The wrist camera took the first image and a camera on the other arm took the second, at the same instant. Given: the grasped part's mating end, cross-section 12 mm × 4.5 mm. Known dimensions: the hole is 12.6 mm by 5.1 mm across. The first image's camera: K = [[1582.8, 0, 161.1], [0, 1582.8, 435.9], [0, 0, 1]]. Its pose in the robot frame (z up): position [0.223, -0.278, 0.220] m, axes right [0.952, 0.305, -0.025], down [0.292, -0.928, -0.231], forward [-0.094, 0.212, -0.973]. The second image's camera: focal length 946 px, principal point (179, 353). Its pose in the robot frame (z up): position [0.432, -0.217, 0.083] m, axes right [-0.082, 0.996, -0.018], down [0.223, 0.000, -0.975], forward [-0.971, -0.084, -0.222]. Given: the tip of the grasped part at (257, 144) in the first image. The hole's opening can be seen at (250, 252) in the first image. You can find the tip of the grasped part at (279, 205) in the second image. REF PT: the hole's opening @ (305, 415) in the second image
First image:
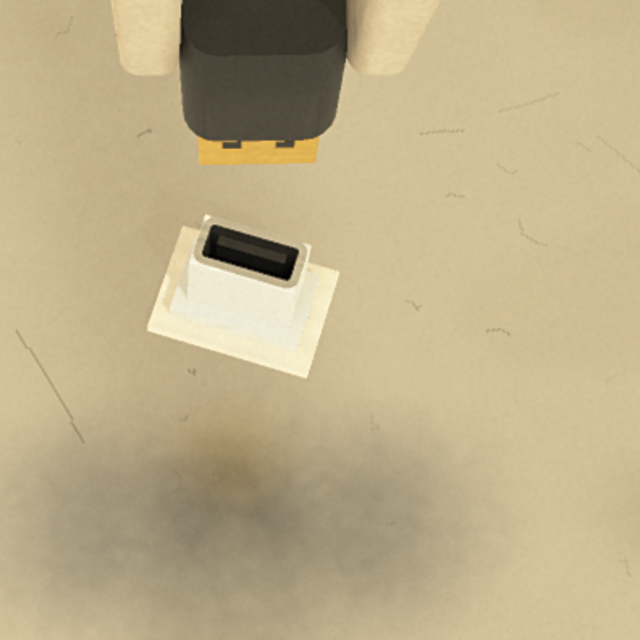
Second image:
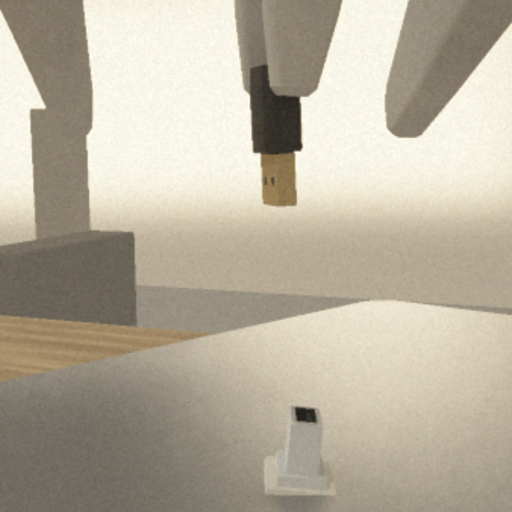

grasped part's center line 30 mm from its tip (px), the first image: (263, 14)
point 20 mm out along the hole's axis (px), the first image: (259, 184)
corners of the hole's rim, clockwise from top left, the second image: (294, 407), (314, 408), (317, 423), (296, 421)
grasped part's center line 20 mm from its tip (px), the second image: (275, 116)
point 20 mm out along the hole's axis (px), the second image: (314, 335)
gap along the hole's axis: 50 mm
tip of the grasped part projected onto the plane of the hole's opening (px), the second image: (259, 412)
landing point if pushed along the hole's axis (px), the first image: (234, 329)

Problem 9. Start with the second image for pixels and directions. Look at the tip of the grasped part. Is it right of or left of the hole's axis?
left

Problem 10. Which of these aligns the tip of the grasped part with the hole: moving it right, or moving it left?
right

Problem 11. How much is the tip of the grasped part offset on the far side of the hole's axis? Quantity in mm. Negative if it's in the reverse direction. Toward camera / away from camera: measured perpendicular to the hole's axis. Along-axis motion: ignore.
-2

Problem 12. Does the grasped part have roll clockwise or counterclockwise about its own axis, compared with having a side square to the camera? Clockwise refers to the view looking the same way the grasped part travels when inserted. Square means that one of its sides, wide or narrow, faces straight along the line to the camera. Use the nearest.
counterclockwise

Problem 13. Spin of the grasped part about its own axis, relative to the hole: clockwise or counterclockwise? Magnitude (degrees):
counterclockwise, 18°

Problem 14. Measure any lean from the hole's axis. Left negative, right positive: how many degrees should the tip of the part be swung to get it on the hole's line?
-8°

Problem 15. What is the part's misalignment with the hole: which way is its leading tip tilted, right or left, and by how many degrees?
Right, 8 degrees
